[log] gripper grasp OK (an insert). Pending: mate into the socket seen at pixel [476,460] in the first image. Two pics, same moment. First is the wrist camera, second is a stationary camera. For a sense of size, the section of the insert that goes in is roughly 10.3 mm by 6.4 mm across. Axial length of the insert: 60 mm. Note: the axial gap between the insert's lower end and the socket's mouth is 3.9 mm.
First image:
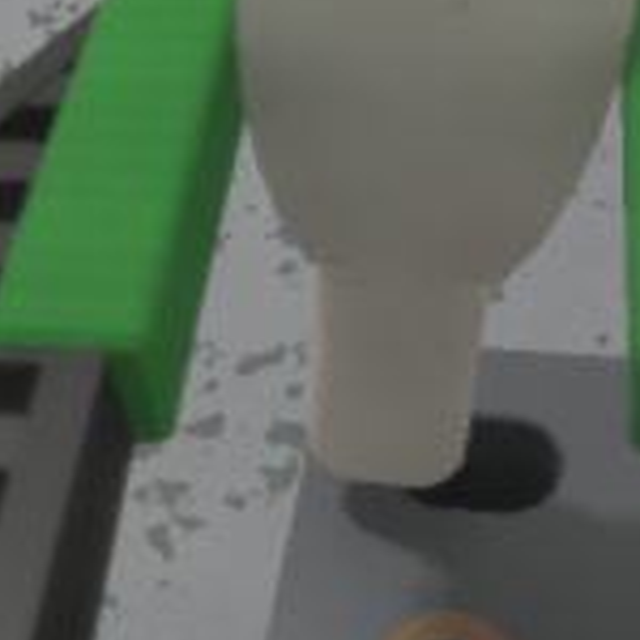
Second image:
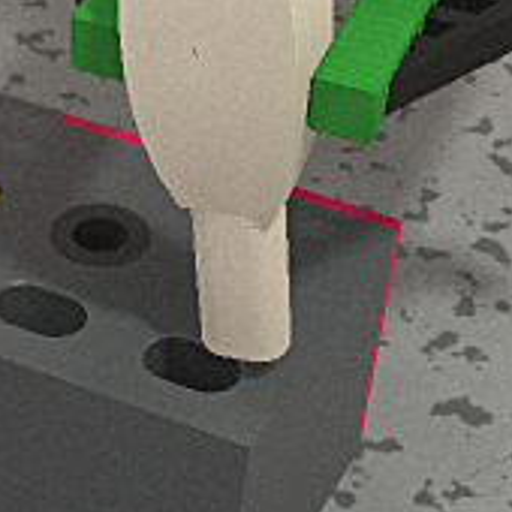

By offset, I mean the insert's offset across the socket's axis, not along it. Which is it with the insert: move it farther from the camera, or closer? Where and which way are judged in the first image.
Move it farther from the camera, 1 mm.

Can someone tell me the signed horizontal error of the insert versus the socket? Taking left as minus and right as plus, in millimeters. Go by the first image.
-6 mm

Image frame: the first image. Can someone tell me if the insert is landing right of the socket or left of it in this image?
It's landing left of it.

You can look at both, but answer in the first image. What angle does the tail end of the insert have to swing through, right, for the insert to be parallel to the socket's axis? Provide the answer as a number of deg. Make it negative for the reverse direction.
-8

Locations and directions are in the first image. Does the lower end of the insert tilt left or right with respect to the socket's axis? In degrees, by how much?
left, 8°
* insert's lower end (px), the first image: [386, 446]
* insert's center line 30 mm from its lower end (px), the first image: [422, 103]
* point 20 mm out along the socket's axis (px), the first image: [461, 266]
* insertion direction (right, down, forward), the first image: [-0.02, 0.76, 0.65]
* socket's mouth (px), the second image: [192, 362]
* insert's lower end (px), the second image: [246, 341]
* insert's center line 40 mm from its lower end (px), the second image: [227, 33]
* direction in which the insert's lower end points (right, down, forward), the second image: [0.14, 0.68, 0.72]
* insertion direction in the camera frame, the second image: [0.00, 0.66, 0.75]
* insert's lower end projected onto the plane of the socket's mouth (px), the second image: [243, 367]
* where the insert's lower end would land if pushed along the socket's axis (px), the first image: [391, 478]

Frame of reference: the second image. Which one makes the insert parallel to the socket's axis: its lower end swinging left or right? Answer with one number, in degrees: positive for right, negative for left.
-9

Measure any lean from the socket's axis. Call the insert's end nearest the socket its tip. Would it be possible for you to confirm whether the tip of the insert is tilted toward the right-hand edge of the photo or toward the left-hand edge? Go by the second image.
It is tilted toward the right-hand edge.
